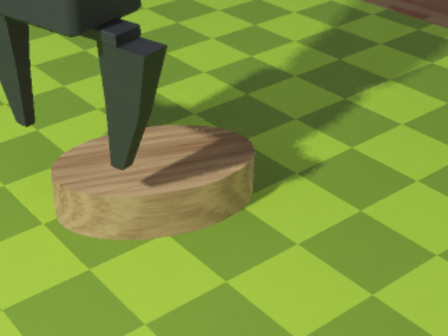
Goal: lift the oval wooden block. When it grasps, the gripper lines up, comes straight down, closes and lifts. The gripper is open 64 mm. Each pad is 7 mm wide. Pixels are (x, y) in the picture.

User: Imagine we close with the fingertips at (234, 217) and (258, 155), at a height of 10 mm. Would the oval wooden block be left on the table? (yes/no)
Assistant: yes
